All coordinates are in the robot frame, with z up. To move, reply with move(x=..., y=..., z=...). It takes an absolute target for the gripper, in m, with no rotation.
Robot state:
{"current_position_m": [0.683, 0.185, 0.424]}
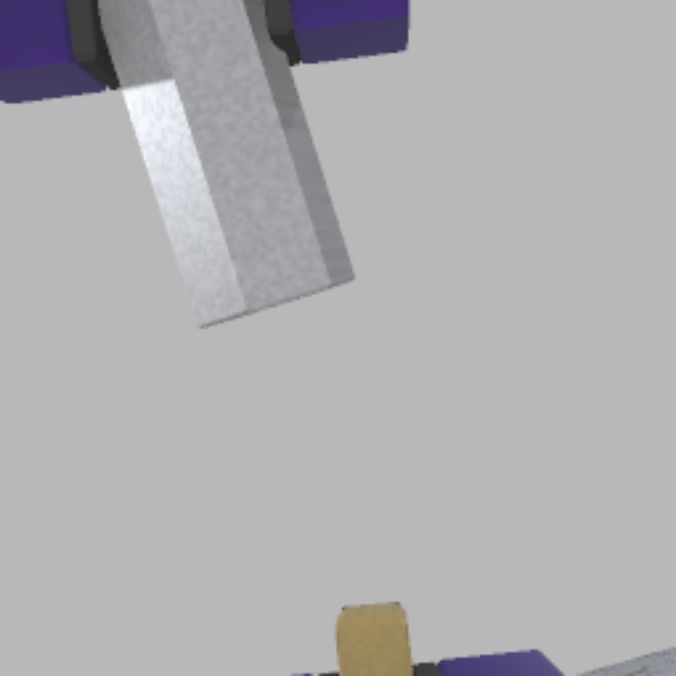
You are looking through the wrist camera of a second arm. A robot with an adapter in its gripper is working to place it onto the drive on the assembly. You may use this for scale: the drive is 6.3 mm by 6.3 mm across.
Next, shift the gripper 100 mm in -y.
move(x=0.683, y=0.085, z=0.424)
